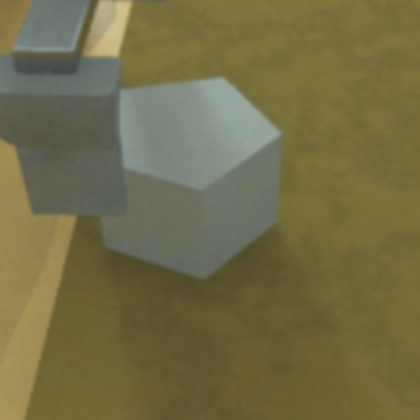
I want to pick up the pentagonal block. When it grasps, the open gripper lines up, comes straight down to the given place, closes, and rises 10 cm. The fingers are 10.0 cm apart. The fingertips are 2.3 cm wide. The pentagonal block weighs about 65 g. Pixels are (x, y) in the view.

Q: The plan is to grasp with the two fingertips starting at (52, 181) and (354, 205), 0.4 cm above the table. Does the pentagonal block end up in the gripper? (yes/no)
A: yes
